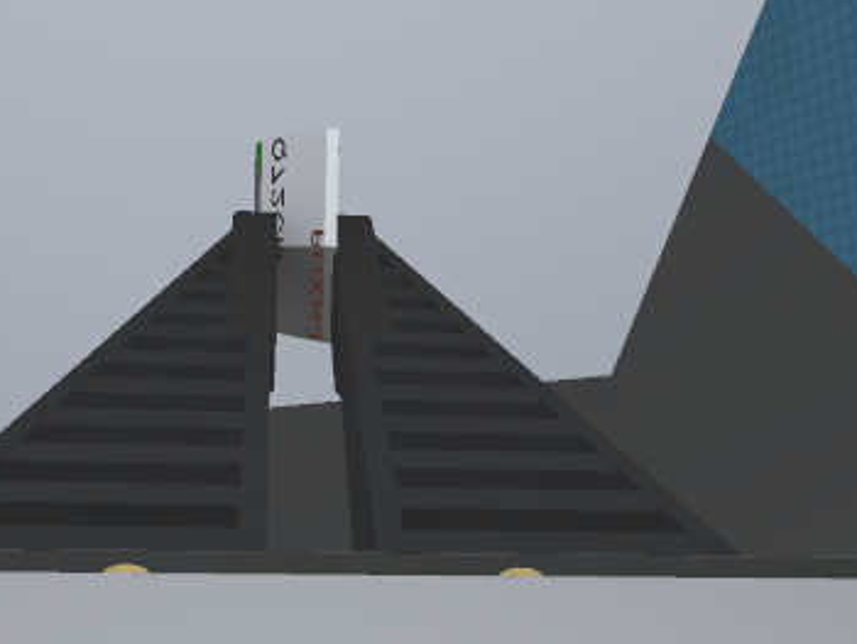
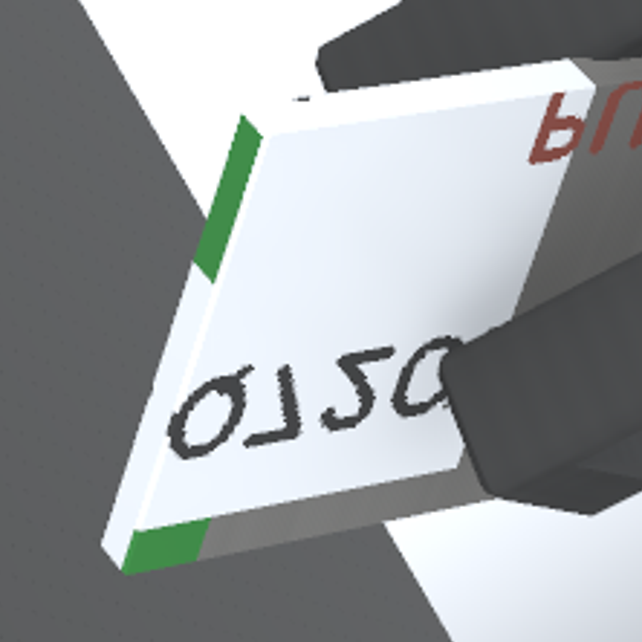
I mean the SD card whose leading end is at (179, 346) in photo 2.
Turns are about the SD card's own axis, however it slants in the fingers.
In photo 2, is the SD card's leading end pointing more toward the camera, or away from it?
toward
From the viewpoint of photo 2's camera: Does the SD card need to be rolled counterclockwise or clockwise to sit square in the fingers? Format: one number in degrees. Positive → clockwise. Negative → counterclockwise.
+27
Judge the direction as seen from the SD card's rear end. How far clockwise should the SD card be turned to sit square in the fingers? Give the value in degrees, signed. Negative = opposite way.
-27
